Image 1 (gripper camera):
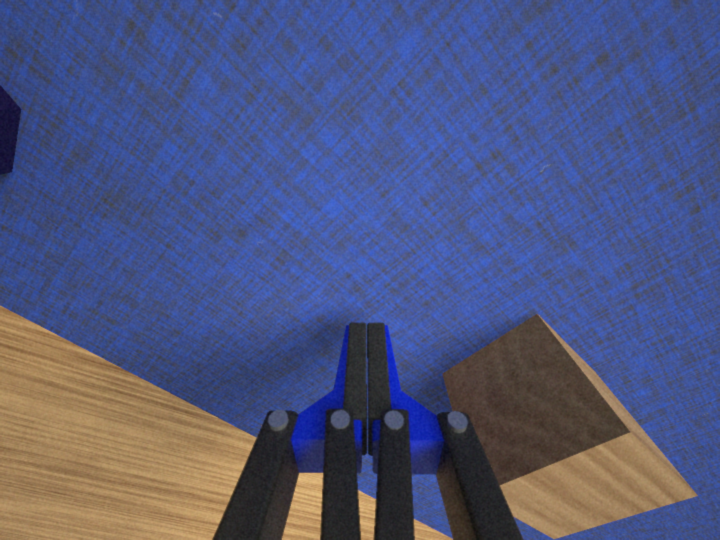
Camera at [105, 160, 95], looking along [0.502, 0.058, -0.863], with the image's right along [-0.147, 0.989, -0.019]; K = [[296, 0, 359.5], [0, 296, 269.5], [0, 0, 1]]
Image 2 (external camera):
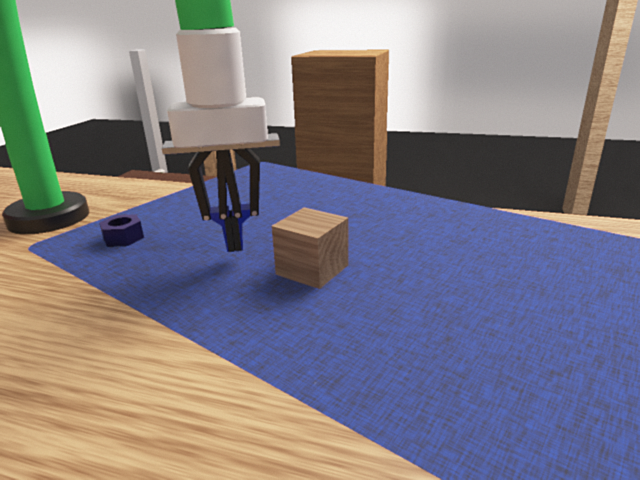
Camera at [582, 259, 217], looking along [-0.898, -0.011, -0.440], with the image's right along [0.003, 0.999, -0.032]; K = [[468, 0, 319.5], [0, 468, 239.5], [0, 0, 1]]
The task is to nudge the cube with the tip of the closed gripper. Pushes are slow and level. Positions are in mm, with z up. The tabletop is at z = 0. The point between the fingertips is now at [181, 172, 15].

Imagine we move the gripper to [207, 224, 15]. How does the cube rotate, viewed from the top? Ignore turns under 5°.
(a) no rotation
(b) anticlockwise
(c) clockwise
b
